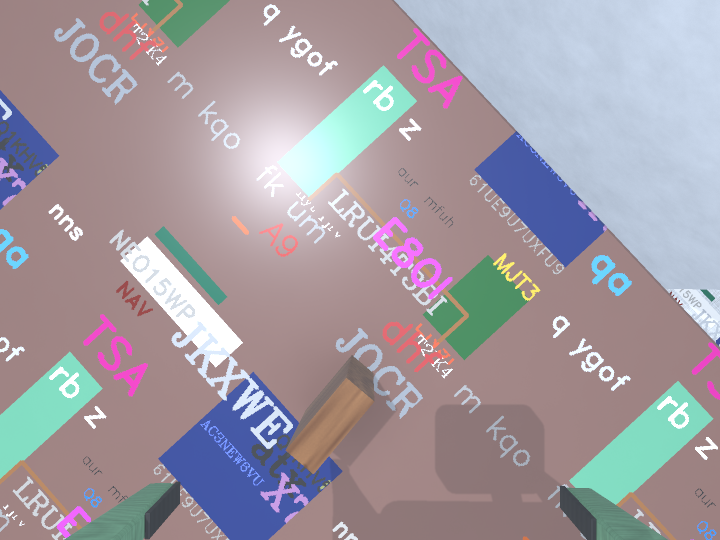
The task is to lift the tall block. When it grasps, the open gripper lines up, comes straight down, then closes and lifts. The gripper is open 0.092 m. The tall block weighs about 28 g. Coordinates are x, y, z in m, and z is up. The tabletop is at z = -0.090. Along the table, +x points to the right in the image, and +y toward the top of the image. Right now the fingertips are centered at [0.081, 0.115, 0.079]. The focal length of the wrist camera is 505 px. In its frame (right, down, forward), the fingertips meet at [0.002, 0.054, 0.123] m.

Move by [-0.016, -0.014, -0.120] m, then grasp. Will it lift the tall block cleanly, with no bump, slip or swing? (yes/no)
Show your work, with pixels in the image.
Open fingertips: [239, 419] and [431, 420]
Their height above the table: 0.049 m
Way in: clear.
The fingers overlap it by 0.021 m from their tips.
Width at the pads: 0.024 m
Once gripped, the pads press on it about 10° from head-on.
Weight: about 28 g
Center of mass: [335, 406], 0.004 m horizontally from the middle of where it's gripped
The pads can hold that.
Answer: yes

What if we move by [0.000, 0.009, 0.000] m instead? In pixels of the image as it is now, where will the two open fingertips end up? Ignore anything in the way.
[180, 456] and [559, 459]

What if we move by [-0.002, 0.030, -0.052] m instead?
[231, 343] and [496, 345]

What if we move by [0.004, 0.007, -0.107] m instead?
[277, 380] and [480, 381]

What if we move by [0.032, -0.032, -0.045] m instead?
[327, 533] and [608, 536]

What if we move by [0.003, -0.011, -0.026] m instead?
[224, 495] and [539, 499]

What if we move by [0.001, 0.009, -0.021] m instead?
[210, 431] and [534, 434]
